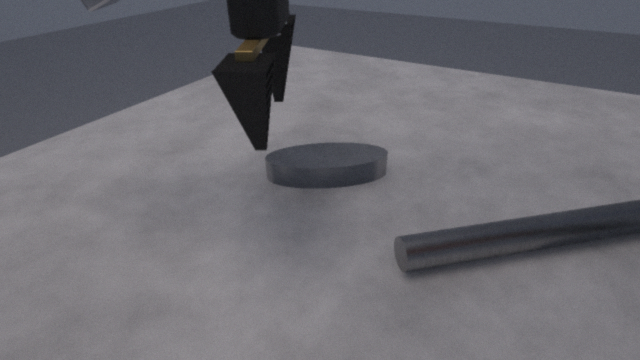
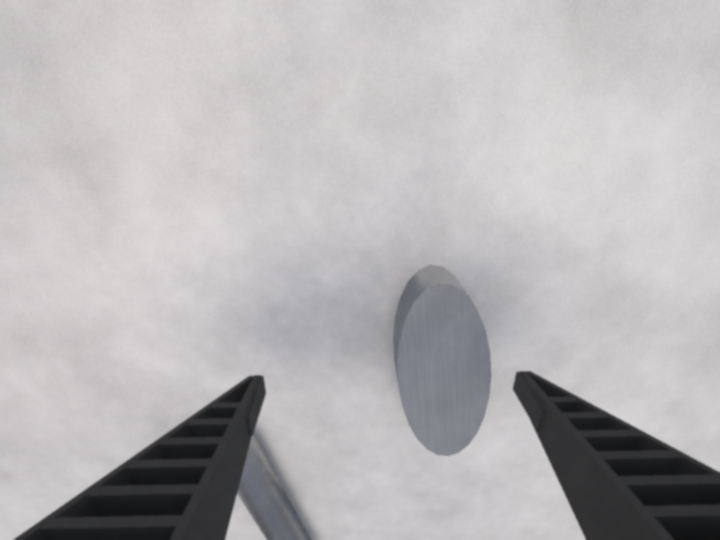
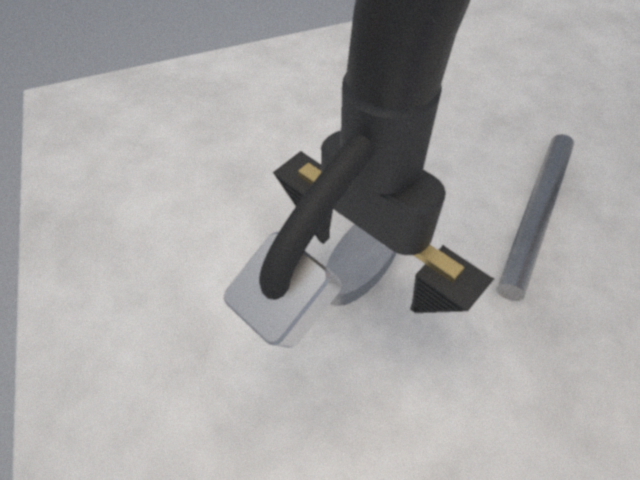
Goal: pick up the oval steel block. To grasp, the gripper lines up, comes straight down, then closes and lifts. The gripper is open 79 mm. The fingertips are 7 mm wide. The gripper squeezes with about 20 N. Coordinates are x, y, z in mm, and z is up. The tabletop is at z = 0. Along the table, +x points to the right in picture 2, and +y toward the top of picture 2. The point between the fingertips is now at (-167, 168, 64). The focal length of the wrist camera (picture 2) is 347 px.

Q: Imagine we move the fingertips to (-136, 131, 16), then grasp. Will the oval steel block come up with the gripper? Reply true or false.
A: true

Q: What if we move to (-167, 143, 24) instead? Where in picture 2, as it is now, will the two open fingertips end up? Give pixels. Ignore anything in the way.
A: (292, 363) and (466, 360)

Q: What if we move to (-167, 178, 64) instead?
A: (261, 357) and (520, 353)

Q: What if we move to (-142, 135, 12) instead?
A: (349, 361) and (509, 359)

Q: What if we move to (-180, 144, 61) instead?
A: (239, 430) and (463, 427)

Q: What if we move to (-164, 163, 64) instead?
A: (277, 395) and (521, 391)

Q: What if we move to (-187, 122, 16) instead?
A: (258, 387) and (417, 385)

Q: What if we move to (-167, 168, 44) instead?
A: (277, 346) and (491, 342)

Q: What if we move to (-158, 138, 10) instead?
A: (316, 352) and (476, 350)
